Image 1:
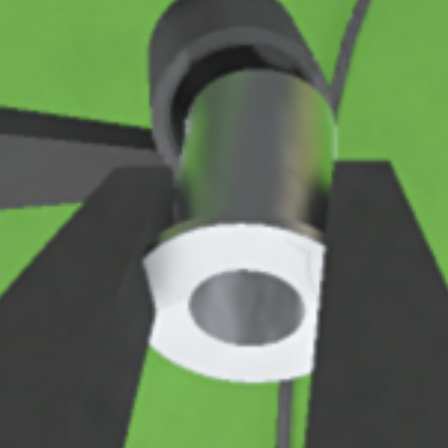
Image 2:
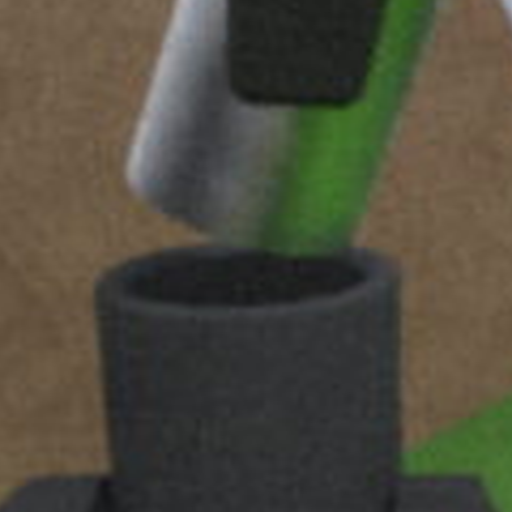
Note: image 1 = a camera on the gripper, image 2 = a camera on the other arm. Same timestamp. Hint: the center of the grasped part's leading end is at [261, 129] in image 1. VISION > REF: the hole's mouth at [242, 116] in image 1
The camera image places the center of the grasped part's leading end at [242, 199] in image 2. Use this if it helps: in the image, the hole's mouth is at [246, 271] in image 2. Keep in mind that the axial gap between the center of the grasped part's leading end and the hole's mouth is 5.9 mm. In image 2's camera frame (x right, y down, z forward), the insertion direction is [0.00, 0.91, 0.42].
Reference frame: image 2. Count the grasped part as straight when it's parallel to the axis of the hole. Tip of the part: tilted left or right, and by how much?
Left by 19°

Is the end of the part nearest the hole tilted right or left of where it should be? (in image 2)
left

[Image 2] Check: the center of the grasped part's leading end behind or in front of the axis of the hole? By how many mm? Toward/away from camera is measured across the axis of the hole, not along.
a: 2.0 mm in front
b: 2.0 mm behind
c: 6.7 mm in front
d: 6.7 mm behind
b

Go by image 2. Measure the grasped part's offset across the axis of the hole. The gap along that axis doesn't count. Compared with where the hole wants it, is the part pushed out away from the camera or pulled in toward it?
Pushed out

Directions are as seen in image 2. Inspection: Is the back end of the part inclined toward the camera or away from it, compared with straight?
The back end is inclined 10° toward the camera.

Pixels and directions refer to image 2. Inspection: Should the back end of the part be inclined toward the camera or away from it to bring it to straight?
The back end should be inclined 10° away from the camera.
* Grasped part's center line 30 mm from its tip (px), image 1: [248, 291]
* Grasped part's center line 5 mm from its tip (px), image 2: [259, 147]
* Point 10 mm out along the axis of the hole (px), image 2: [241, 157]
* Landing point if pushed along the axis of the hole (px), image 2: [245, 266]
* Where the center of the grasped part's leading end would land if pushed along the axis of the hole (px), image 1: [256, 115]
